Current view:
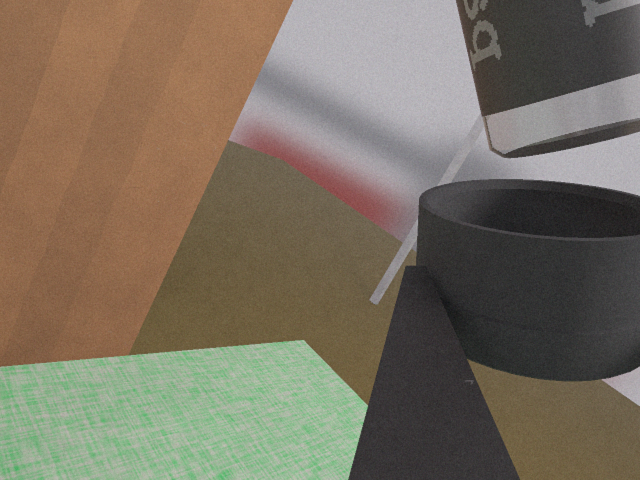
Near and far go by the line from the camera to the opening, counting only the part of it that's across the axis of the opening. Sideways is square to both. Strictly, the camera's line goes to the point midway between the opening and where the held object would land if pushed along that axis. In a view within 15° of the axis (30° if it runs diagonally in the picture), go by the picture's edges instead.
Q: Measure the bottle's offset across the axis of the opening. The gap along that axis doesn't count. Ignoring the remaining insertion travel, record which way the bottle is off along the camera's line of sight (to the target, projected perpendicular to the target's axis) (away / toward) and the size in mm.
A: Away, 8 mm

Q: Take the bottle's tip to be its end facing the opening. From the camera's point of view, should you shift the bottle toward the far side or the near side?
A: The near side

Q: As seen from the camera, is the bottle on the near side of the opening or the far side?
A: far

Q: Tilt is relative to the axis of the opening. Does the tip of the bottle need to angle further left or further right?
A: Further left

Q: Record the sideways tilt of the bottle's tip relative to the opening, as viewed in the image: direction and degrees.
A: Right, 17°

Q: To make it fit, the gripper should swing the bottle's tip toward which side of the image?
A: Left

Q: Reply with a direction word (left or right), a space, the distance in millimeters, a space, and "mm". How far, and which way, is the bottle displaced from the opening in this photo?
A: right 6 mm

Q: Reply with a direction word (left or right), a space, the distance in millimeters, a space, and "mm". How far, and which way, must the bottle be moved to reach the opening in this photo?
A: left 6 mm

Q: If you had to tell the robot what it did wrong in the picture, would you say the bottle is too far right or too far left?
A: I'd say it's too far right.
